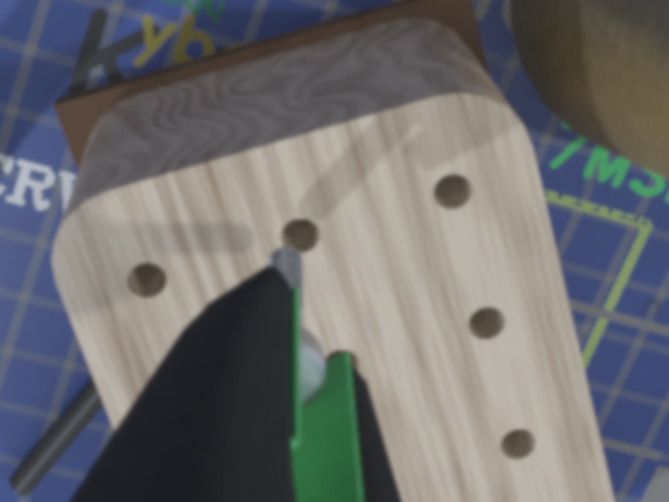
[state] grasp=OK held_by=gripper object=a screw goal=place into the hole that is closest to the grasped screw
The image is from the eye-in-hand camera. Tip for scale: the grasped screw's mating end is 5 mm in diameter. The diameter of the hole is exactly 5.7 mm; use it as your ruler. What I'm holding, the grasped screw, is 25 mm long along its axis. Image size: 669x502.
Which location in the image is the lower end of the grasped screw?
[285, 261]

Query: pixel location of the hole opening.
[300, 236]

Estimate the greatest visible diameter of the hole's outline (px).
39

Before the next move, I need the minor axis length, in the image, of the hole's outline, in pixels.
35

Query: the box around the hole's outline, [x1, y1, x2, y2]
[280, 218, 319, 253]

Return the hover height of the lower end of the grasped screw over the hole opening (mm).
6.4

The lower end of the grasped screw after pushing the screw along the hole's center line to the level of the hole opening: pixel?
[282, 237]
